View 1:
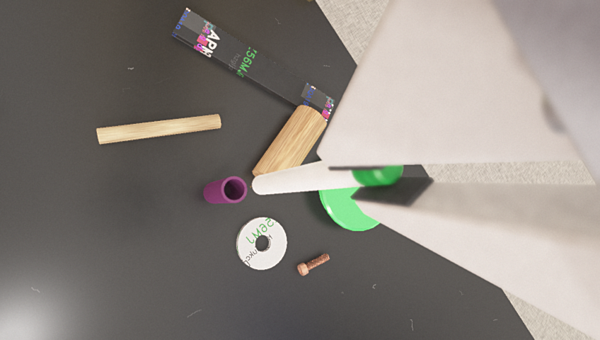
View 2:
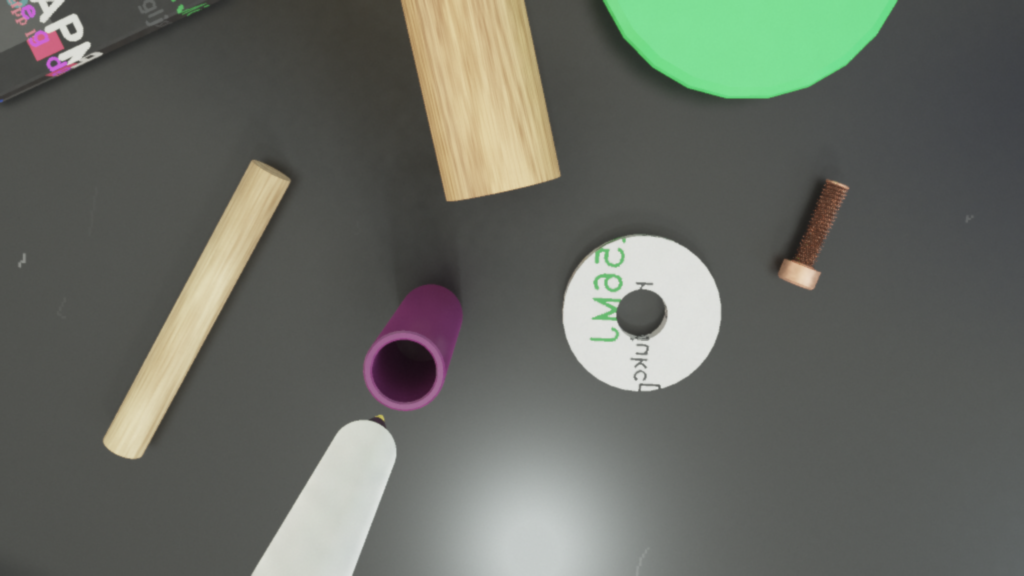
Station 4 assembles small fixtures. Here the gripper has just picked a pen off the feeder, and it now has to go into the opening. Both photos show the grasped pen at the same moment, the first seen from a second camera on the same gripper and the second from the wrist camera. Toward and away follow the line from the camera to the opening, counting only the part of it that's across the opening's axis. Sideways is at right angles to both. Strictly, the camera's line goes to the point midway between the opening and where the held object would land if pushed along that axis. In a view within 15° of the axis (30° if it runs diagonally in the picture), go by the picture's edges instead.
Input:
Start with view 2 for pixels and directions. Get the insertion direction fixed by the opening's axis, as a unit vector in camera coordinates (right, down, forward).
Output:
[0.01, -0.16, 0.99]
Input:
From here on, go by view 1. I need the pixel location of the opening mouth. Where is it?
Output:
(234, 189)
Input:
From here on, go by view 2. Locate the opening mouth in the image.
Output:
(404, 371)
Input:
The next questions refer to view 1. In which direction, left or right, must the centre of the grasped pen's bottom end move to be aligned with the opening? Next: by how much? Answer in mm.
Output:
0 mm
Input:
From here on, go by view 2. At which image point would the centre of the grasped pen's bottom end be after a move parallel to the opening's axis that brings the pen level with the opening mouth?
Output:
(404, 369)
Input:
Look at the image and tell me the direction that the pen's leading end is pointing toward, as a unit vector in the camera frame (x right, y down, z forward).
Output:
[0.01, -0.16, 0.99]
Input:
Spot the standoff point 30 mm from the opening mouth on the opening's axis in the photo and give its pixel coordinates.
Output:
(382, 415)
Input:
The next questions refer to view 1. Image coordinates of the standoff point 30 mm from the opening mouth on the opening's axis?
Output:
(249, 187)
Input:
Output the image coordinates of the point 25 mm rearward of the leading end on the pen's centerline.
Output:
(267, 183)
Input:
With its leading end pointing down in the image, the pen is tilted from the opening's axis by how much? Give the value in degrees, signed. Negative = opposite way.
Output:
0
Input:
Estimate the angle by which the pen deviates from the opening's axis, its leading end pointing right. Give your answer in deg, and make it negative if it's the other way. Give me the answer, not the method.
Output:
0
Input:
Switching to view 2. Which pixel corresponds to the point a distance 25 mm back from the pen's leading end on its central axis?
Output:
(354, 470)
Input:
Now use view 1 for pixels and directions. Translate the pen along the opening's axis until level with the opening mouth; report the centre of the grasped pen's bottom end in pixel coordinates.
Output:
(235, 189)
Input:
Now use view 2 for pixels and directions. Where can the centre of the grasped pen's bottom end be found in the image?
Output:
(380, 417)
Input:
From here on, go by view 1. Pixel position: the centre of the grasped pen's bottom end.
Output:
(251, 186)
